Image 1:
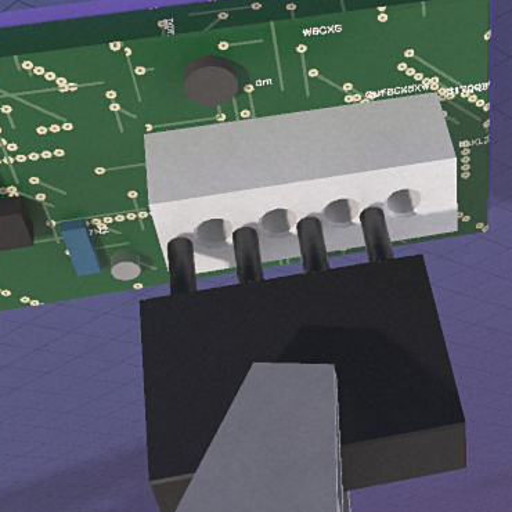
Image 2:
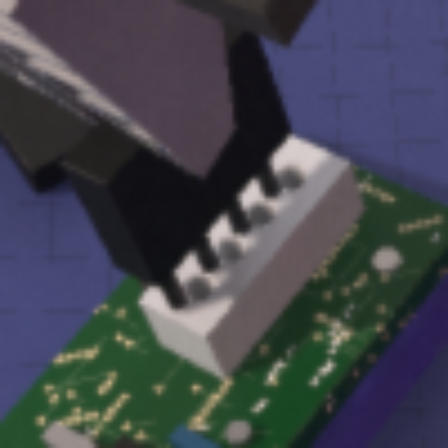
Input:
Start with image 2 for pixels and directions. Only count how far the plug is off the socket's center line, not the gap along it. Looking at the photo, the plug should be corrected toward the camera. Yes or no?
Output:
No

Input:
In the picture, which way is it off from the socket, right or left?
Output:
left
